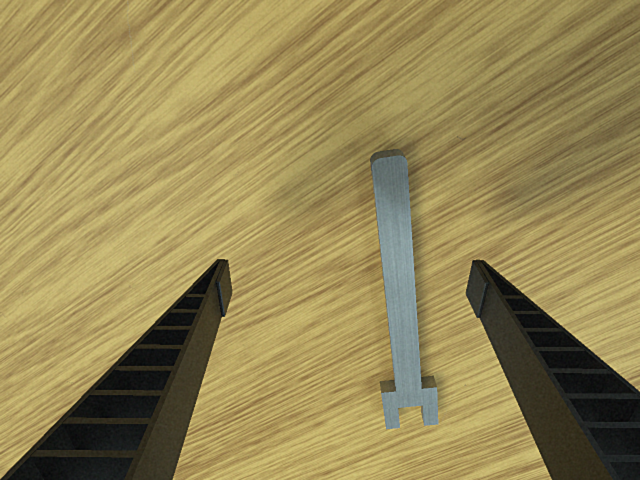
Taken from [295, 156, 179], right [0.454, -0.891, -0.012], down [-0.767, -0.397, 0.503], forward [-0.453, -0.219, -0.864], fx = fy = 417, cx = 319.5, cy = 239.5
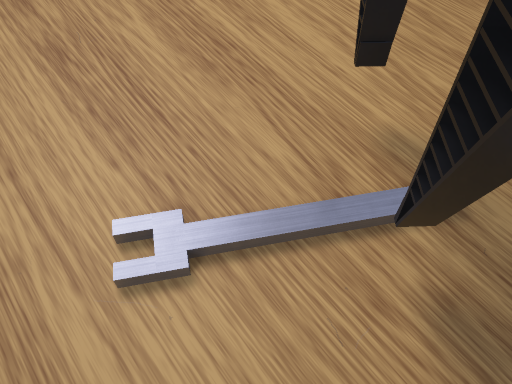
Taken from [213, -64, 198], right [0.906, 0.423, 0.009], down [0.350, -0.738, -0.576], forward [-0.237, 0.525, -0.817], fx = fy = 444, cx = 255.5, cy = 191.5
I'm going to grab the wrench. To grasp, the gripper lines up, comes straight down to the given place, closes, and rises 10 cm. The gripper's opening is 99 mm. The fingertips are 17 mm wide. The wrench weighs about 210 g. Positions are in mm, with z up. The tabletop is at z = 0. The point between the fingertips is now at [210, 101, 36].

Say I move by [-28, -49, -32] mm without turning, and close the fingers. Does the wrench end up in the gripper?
Yes
